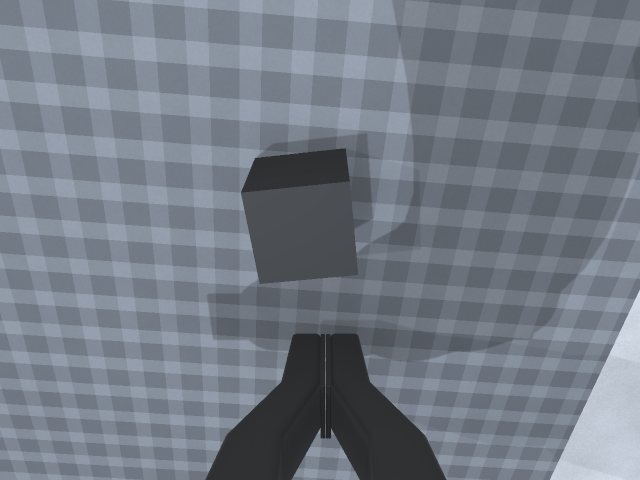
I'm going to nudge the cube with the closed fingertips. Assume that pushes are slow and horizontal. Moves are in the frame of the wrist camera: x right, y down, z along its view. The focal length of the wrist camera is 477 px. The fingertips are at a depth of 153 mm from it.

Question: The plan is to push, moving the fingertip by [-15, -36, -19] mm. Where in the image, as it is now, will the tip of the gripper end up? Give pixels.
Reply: [274, 246]

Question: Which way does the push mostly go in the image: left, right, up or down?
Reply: up

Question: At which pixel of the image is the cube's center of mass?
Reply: [304, 213]

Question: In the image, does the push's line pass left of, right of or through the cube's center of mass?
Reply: Left of it

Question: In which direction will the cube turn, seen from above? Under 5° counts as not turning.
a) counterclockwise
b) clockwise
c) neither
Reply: b
